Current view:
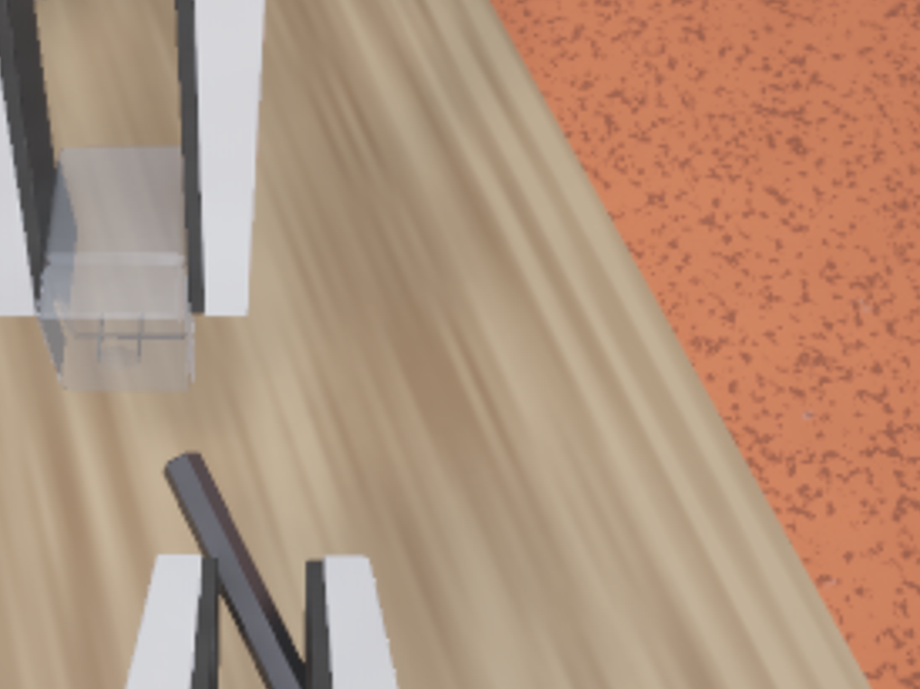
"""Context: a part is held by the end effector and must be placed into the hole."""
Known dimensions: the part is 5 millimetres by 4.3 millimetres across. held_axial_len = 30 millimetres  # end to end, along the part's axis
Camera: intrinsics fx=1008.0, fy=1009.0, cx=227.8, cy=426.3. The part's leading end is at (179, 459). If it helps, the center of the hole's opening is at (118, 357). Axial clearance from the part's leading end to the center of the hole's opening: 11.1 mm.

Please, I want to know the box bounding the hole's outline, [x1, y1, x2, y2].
[96, 345, 139, 368]

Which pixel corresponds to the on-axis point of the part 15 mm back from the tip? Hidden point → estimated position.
(236, 576)

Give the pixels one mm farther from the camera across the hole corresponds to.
4.4

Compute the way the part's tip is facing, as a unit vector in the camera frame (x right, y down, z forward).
[-0.44, -0.86, 0.26]

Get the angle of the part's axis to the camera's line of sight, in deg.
76

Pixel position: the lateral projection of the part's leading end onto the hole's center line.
(111, 442)

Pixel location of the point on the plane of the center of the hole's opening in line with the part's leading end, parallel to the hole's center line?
(183, 376)

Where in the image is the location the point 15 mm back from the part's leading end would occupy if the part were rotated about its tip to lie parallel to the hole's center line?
(173, 584)

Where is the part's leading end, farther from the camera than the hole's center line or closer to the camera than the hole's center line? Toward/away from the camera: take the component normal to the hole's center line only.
Farther

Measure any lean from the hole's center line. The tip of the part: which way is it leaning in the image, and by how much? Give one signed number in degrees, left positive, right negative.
28°

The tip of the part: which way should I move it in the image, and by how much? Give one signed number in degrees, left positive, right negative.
-28°

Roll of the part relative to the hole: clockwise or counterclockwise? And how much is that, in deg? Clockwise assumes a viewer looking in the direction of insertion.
Can't tell exactly from this view: somewhere between 35° clockwise and 1° counterclockwise. A closer look or another angle would help.

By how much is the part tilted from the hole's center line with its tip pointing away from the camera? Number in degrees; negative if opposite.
-7

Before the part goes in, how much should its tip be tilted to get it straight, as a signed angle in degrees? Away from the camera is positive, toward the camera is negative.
+7°

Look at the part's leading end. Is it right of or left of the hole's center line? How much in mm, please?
7.9 mm right

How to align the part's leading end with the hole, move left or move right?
Left
